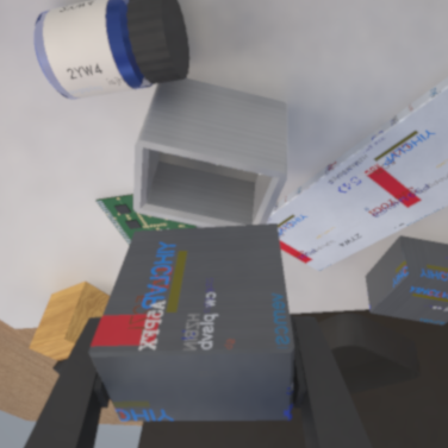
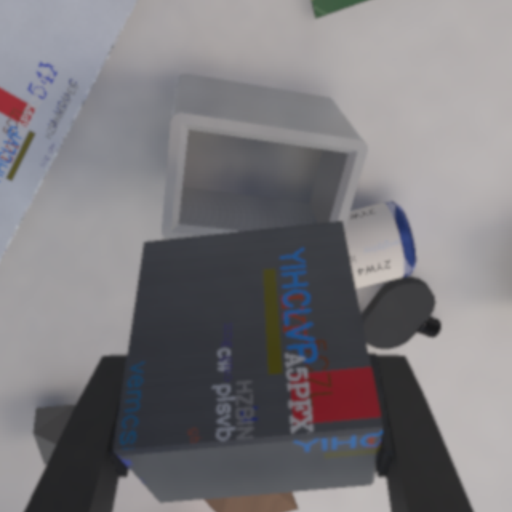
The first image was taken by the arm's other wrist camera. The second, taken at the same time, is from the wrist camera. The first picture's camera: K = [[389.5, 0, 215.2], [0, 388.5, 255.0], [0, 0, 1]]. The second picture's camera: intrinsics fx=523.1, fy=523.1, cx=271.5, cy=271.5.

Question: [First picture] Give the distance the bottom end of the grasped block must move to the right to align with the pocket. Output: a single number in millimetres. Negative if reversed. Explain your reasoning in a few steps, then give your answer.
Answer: Leading end at (209, 260), pocket at (204, 194)
Gap along the axis ≈ 34.9 mm
Pushed straight in, it lands at (220, 188)
Its miss has a component of 14.8 px to the right
Scale that way ≈ 2.53 px/mm
Offset = 14.8 / 2.53 = 5.8 mm
So: -5.8

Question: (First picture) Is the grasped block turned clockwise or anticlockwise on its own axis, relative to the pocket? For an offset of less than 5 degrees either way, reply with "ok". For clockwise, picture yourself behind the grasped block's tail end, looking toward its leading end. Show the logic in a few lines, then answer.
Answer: Across its leading end, its midline runs from (146, 263) to (274, 257)
Matched to the pocket, that would run from (145, 248) to (271, 273)
So it's rolled about 18° anticlockwise
So: Anticlockwise

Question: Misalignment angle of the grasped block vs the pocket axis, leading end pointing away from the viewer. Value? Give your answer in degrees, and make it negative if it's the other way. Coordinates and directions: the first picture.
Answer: 17

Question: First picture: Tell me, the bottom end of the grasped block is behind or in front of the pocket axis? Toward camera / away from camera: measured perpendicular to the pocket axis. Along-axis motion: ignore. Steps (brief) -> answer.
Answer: The first picture: leading end at (209, 260), pocket at (204, 194)
The second picture: leading end at (250, 268), pocket at (262, 192)
Let g be the gap along the axis, d the offset away from the first picture's camera, and s the offset to the right in the first picture
s ≈ 5.9 mm
In the first picture it looks 21.5 mm out along the axis: 0.72 g + 0.7 d - 0.02 s = 21.5
In the second picture it looks 17.6 mm out along the axis: 0.43 g - 0.86 d - 0.29 s = 17.6
Solving: g = 34.9 mm, d = -5.0 mm
So: In front

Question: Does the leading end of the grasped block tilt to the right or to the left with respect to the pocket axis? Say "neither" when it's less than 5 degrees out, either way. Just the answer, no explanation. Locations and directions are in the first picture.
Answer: neither

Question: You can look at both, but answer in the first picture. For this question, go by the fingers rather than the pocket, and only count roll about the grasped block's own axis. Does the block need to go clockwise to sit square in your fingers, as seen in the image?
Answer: Yes

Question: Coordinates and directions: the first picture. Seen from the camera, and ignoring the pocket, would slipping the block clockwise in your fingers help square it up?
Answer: Yes

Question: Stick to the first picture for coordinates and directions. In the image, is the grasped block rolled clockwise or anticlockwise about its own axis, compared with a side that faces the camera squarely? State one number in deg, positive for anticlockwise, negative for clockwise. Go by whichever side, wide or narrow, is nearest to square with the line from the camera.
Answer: 11
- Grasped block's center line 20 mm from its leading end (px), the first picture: (205, 302)
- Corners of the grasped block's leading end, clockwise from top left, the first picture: (138, 231), (274, 224), (275, 287), (154, 292)
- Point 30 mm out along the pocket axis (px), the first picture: (193, 254)
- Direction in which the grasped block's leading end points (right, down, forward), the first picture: [0.05, -0.61, 0.79]
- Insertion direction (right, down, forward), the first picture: [0.11, -0.80, 0.58]
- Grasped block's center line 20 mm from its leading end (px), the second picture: (252, 337)
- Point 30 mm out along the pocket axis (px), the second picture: (274, 242)
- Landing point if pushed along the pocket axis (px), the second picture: (241, 205)

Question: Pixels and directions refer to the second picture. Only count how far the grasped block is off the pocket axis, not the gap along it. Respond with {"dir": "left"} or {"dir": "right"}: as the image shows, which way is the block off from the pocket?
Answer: {"dir": "left"}

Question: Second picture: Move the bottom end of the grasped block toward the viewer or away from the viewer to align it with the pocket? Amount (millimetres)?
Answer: 3.1 mm toward
